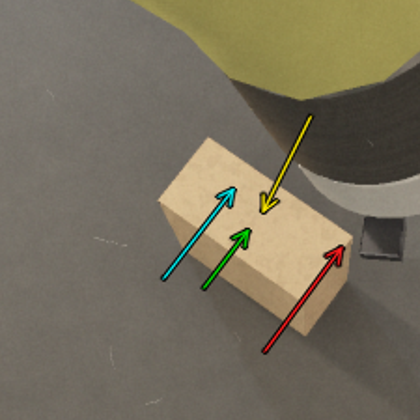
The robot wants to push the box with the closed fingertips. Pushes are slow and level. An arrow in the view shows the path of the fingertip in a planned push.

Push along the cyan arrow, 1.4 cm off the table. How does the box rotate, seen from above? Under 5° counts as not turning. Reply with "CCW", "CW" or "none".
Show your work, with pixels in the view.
The push goes from (163, 278) to (233, 189).
In the view, it goes mostly up.
The center of mass is at (260, 243). Projected to the push's height, it's at (263, 257).
The push's line passes left of the center of mass.
Pushing up, left of the center of mass, turns it clockwise.
Answer: CW
